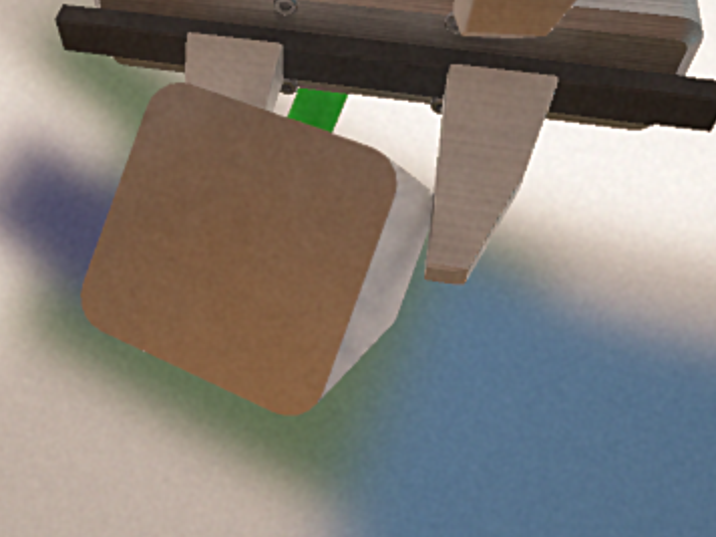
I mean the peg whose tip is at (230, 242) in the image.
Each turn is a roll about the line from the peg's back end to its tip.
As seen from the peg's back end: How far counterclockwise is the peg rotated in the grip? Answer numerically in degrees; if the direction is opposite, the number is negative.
12
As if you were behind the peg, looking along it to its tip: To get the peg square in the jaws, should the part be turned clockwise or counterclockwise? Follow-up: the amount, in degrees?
12° clockwise
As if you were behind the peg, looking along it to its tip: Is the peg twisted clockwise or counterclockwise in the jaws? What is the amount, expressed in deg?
12° counterclockwise
